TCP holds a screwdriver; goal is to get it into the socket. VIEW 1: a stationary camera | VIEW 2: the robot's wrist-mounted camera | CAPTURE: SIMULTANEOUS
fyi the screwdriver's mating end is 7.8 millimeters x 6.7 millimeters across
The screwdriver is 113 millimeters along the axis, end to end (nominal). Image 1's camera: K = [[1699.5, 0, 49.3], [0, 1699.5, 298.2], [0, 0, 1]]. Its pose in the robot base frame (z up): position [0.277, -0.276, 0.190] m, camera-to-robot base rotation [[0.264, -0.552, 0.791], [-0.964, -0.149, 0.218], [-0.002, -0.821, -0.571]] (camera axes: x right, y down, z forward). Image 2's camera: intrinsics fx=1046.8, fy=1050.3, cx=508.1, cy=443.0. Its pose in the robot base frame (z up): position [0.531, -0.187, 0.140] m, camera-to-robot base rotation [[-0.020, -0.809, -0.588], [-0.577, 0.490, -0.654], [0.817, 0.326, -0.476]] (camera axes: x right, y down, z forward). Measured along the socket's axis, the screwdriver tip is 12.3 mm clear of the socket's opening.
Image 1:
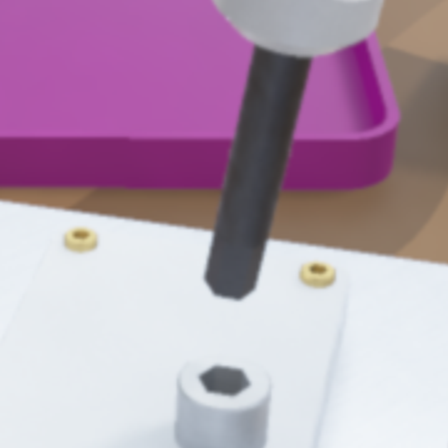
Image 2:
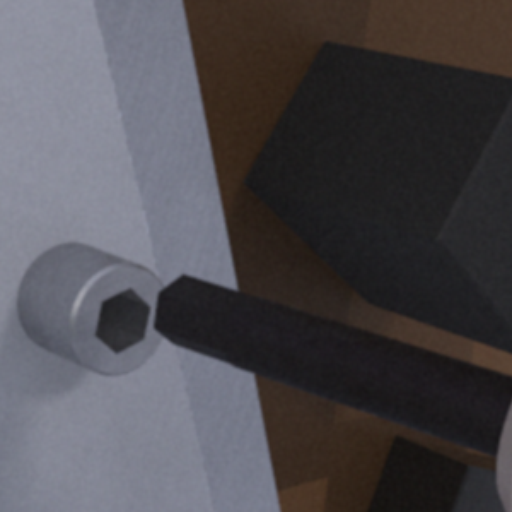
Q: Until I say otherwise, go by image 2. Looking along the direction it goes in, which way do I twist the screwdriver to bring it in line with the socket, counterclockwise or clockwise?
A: Twist it 5° clockwise.
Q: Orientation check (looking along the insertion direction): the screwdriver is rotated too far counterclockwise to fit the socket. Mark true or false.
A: True
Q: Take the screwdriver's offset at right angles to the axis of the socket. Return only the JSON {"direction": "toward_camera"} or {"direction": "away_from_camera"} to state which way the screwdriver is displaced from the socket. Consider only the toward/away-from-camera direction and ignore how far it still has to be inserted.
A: {"direction": "toward_camera"}
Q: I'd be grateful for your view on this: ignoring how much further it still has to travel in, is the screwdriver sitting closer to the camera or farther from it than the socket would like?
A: closer
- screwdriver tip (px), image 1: [228, 286]
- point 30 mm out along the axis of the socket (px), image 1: [237, 203]
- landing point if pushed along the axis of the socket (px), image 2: [102, 279]
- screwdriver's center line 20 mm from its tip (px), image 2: [327, 358]
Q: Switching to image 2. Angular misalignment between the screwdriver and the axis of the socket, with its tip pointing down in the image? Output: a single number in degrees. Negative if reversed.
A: 3
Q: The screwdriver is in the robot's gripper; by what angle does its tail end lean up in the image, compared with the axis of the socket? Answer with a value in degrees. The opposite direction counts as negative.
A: 3
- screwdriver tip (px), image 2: [174, 308]
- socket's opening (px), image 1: [224, 380]
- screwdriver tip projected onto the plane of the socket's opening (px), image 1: [224, 355]
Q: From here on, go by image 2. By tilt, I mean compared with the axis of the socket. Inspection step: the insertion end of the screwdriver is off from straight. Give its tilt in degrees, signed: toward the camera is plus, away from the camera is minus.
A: 8°
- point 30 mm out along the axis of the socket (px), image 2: [308, 399]
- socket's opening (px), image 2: [123, 321]
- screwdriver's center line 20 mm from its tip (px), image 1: [255, 173]
